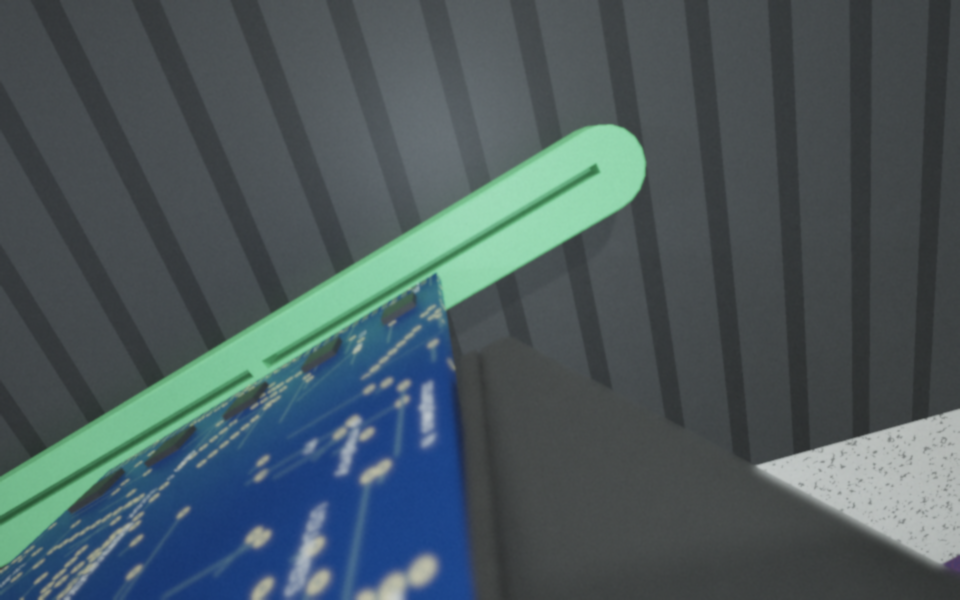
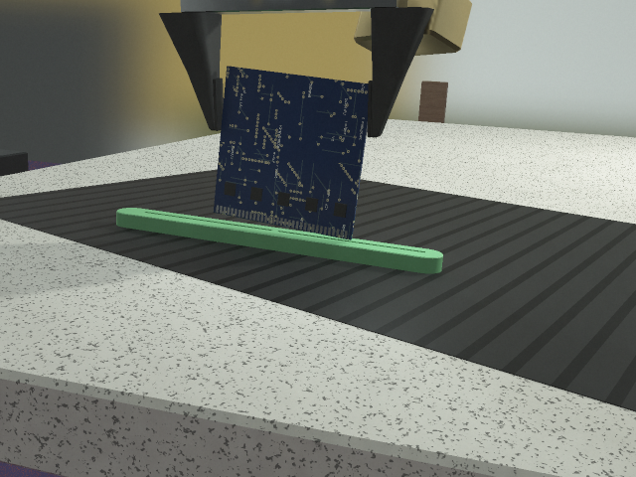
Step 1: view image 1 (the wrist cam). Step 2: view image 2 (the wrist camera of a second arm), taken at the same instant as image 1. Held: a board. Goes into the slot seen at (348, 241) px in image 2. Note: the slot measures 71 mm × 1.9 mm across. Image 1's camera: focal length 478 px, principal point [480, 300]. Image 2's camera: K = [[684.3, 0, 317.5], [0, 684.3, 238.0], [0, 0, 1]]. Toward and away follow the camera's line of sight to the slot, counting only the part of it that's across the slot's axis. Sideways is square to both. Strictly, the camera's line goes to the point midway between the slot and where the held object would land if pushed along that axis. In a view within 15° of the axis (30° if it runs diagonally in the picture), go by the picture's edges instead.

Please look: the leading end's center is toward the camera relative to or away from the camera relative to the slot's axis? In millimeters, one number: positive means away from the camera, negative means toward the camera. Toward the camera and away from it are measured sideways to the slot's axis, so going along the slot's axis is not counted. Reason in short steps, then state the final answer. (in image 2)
Image 2: leading end at [280, 225], slot at [348, 241]
Image 1: leading end at [273, 375], slot at [425, 270]
Let g be the gap along the axis, d the offset away from image 2's camera, and s the offset to the right in image 2
s ≈ -32.2 mm
In image 2 it looks 5.1 mm out along the axis: 0.97 g + 0.25 d + 0.01 s = 5.1
In image 1 it looks -25.4 mm across the axis (right is positive): -0.85 d + 0.53 s = -25.4
Solving: g = 3.1 mm, d = 9.8 mm
Final answer: 9.8
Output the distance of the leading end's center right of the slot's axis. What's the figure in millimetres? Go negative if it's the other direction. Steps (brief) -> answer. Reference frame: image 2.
Leading end at [280, 225], slot at [348, 241]
Gap along the axis ≈ 3.2 mm
Pushed straight in, it lands at [280, 232]
Its miss has a component of 69.1 px left
Scale that way ≈ 2.15 px/mm
Offset = 69.1 / 2.15 = 32.1 mm
Final answer: -32.1
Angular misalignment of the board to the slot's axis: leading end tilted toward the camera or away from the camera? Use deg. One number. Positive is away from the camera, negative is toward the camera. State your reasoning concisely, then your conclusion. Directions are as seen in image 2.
If it were straight, the board would be seen about 77° from end-on
It's seen about 78° from end-on
Its tail end leans 78 - 77 = 1° away from the camera, so its leading end points toward the camera
Final answer: -1
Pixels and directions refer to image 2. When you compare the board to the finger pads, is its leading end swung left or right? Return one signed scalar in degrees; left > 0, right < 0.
6
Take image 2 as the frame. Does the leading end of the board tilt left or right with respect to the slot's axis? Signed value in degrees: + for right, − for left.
-4
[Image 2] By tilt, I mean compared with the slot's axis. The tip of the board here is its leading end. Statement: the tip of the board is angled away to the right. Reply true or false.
false
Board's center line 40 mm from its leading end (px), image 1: [153, 532]
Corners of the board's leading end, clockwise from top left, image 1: [116, 465], [429, 275], [434, 283], [122, 471]
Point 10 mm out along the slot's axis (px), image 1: [423, 285]
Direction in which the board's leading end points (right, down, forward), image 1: [-0.11, -0.25, 0.96]
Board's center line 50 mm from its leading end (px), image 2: [292, 119]
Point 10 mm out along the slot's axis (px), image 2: [350, 220]
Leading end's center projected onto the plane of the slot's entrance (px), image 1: [279, 367]
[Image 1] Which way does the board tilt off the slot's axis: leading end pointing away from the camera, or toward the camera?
Away
